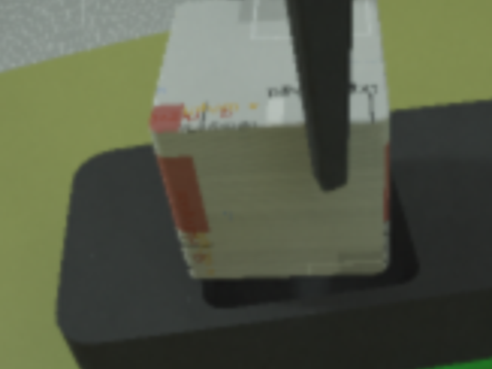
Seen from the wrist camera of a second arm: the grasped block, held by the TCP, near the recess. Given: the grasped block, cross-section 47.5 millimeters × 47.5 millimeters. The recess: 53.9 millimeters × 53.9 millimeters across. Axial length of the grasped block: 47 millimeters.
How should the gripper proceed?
Swing the grasped block's top 3 degrees away from the camera, pivoting on its lower end. Roll it 8 degrees counterclockwise, as seen from its top. Shift the grasped block 2.5 mm right. Then slide it straight in.
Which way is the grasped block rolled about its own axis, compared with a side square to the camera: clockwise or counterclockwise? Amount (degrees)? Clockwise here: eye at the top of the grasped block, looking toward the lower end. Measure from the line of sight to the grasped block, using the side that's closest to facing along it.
6 degrees clockwise
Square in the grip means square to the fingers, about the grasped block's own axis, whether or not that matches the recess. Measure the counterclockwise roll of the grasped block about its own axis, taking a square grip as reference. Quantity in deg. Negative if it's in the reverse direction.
-20
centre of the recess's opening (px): (300, 218)
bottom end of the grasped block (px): (289, 203)
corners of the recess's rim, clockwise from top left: (197, 166), (382, 141), (424, 281), (202, 312)
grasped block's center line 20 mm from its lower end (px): (282, 146)
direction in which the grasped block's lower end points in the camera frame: [0.07, 0.64, 0.77]
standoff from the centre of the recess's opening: 6.3 mm
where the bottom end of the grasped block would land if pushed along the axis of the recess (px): (291, 221)
